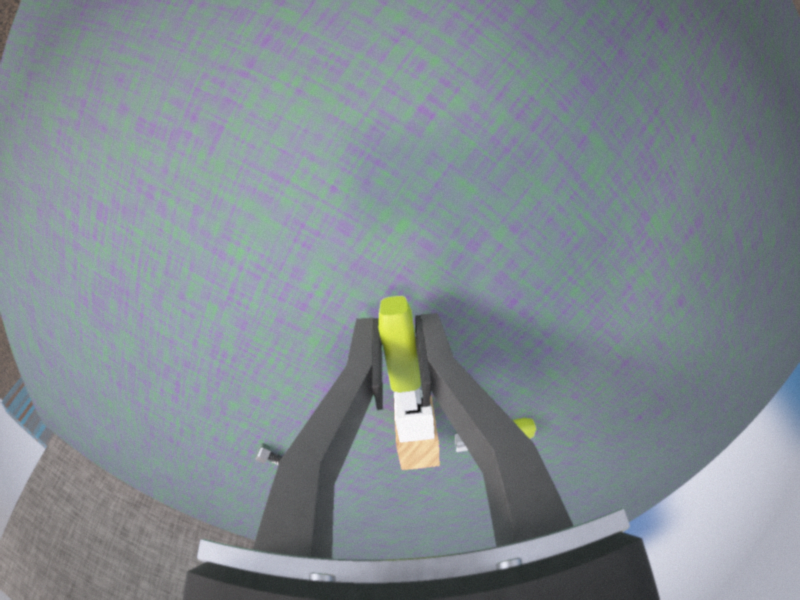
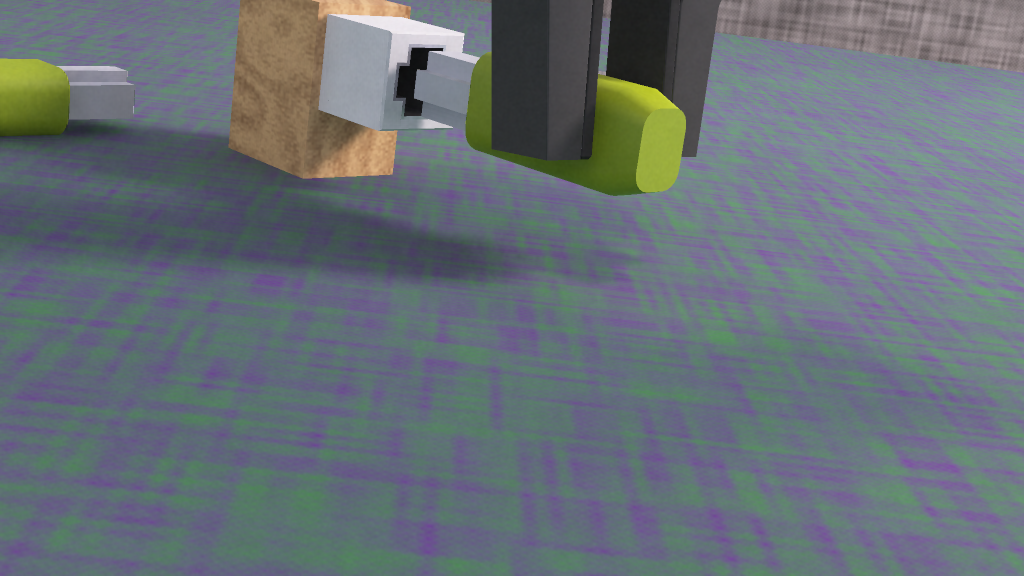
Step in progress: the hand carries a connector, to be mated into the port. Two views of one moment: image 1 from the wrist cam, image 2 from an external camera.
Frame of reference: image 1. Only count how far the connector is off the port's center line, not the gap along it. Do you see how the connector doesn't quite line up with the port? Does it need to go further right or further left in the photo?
It needs to go further right.
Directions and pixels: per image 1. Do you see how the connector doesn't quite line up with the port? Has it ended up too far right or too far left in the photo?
It's ended up too far left.
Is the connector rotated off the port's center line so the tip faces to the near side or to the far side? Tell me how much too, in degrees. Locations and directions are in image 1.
near side, 0.1°
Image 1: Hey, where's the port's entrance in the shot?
[412, 403]
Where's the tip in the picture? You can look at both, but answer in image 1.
[409, 401]
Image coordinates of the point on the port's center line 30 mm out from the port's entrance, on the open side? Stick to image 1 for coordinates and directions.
[406, 356]
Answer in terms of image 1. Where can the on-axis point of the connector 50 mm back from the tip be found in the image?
[394, 312]
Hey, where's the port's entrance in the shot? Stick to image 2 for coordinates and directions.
[423, 82]
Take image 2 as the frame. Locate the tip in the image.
[438, 83]
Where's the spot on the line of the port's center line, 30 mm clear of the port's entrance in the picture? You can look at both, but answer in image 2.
[537, 116]
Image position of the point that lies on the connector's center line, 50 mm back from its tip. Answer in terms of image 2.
[645, 145]
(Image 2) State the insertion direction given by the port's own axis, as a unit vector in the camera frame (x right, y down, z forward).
[-0.66, -0.29, 0.70]
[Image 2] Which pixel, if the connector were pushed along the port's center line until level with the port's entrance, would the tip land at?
[430, 81]
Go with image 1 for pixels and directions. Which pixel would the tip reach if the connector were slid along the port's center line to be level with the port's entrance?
[409, 404]
